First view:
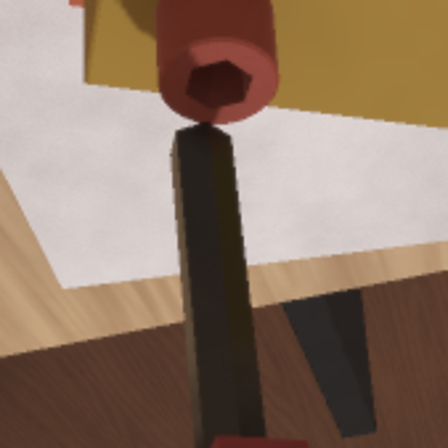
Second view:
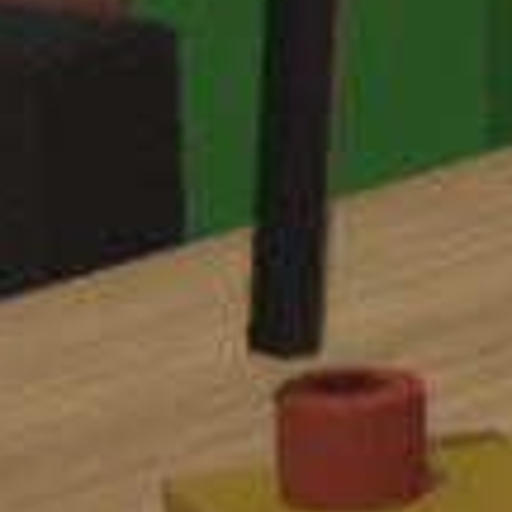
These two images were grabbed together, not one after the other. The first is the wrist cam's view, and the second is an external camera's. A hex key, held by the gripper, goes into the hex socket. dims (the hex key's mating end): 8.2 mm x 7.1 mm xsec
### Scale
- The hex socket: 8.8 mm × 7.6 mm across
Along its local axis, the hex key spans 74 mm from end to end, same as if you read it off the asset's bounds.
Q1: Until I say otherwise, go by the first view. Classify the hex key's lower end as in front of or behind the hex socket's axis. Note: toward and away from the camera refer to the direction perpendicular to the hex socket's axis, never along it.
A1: Behind

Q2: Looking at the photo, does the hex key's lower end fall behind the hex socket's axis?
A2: Yes

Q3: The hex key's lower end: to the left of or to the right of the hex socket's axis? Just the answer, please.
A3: Left

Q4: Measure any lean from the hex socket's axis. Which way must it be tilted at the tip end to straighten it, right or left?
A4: right

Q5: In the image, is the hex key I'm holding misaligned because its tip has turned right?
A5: No

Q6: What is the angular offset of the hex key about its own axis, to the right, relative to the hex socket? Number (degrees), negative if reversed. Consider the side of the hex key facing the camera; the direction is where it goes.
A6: 0

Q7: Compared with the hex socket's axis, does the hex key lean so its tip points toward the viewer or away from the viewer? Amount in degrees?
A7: 5° away

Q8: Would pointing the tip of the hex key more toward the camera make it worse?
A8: No
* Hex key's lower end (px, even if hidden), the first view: (200,142)
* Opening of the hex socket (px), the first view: (218,85)
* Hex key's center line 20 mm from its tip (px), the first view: (213,268)
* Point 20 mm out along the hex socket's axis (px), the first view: (227,220)
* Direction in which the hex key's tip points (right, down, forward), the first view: [-0.09, -0.89, 0.45]
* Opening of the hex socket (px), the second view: (349,385)
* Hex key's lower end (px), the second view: (285,351)
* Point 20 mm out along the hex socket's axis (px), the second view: (341,185)
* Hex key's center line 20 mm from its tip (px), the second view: (295,150)
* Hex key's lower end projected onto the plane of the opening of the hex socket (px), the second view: (286,390)
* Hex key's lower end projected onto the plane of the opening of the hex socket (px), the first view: (199,117)

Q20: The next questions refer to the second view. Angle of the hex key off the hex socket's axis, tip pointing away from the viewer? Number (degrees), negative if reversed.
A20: -1

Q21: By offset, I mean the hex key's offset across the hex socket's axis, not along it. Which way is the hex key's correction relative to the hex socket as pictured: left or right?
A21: Right
